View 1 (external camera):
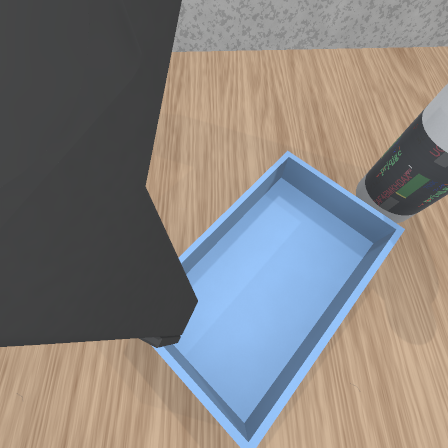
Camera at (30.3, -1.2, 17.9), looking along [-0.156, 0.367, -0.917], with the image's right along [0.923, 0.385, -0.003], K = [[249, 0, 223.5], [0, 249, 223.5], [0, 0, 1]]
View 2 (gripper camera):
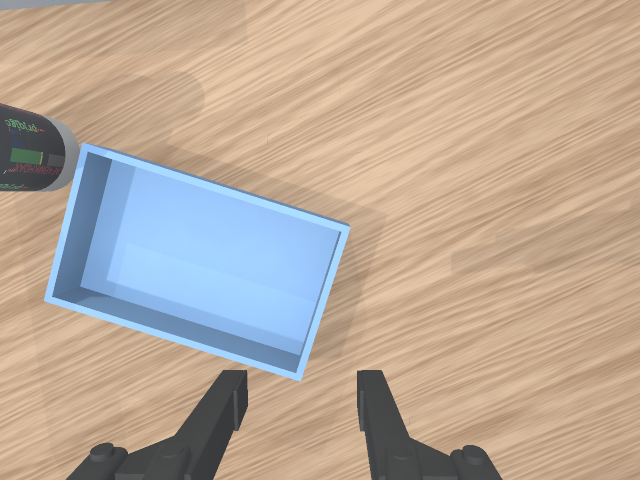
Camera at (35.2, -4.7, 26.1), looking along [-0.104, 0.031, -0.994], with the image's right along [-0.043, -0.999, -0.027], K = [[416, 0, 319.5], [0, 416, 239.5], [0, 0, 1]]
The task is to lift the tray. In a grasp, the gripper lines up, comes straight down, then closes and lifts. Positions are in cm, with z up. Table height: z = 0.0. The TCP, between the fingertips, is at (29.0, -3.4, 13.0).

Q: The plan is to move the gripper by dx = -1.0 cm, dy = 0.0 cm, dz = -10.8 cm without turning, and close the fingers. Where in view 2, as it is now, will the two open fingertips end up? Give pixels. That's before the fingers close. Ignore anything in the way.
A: (284, 320) and (345, 320)

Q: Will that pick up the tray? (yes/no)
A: yes

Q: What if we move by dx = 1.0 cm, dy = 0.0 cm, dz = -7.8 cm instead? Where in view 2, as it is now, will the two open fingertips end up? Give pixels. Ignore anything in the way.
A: (276, 300) and (346, 300)

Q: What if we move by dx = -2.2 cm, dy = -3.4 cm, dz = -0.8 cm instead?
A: (352, 434) and (456, 434)

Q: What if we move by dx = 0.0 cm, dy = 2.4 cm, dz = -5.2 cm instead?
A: (217, 337) and (296, 337)

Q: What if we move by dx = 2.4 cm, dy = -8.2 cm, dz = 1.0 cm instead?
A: (514, 316) and (639, 316)

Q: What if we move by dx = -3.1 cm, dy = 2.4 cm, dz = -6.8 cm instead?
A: (230, 386) and (301, 386)

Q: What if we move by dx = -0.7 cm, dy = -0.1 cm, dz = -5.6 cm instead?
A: (275, 347) and (352, 347)

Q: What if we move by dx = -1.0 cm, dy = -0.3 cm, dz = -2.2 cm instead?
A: (268, 386) and (362, 386)
